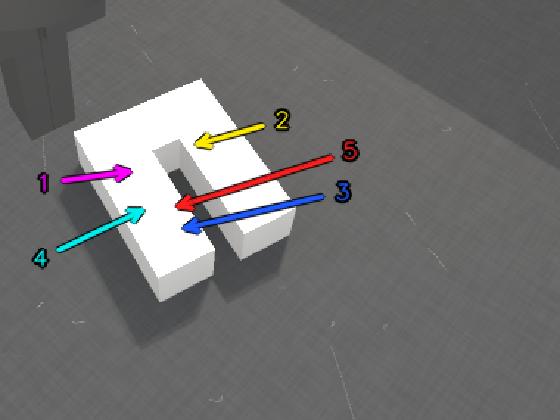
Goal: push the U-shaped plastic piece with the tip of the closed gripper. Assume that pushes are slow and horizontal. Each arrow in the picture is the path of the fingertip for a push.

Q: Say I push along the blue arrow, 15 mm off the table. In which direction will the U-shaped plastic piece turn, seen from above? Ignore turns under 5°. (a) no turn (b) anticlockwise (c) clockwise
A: c
